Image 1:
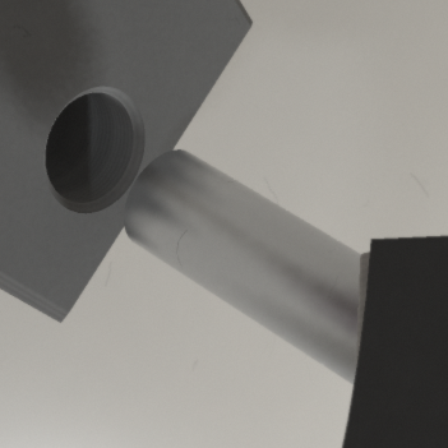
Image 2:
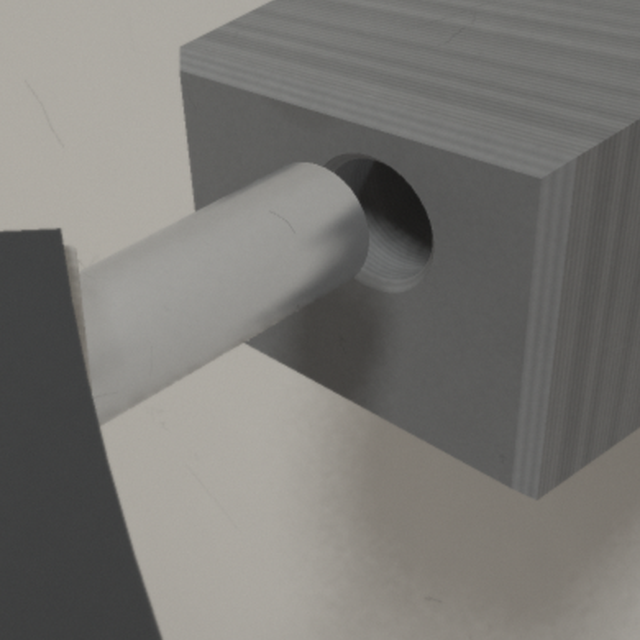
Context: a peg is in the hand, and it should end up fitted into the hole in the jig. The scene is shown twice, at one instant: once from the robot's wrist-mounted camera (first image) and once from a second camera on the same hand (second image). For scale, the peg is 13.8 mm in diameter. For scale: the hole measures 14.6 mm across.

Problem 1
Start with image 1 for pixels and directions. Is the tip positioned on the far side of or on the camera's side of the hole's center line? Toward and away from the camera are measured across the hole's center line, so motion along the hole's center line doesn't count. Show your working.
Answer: Image 1: tip at [163, 199], hole at [97, 151]
Image 2: tip at [312, 225], hole at [370, 224]
Let g be the gap along the axis, d the offset away from image 1's camera, and s the offset downward in image 1
s ≈ 2.0 mm
In image 1 it looks 9.6 mm out along the axis: 0.72 g + 0.69 d - 0.01 s = 9.6
In image 2 it looks 4.7 mm out along the axis: 0.78 g - 0.29 d - 0.55 s = 4.7
Solving: g = 9.1 mm, d = 4.5 mm
=> far side

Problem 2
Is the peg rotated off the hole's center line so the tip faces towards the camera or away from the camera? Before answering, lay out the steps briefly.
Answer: Tip at [163, 199]
20 mm back along its center line: [282, 272]
If it were straight, that would be at [284, 254]
The difference has a component of 6.0 px away from the camera
At about 4.23 px/mm, that's 6.0 / 4.23 = 1.4 mm
Its tail end leans asin(1.4 / 20) = 4° that way, so its tip points towards the camera
=> towards

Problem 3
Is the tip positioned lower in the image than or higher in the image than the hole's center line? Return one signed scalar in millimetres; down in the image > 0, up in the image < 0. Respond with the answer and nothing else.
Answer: 2.0

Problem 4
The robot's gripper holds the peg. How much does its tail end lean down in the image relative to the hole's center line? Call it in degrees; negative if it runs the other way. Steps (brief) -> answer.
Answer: Tip at [163, 199]
20 mm back along its center line: [282, 272]
If it were straight, that would be at [284, 254]
The difference has a component of 17.2 px down in the image
At about 8.15 px/mm, that's 17.2 / 8.15 = 2.1 mm
Its tail end leans asin(2.1 / 20) = 6° that way, so its tip points up in the image
=> 6
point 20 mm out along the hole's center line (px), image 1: [214, 204]
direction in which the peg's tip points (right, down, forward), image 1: [-0.81, -0.51, 0.29]
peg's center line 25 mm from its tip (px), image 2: [136, 322]
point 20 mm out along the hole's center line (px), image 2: [230, 306]
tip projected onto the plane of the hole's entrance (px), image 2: [376, 188]
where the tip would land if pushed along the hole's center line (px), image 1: [113, 175]
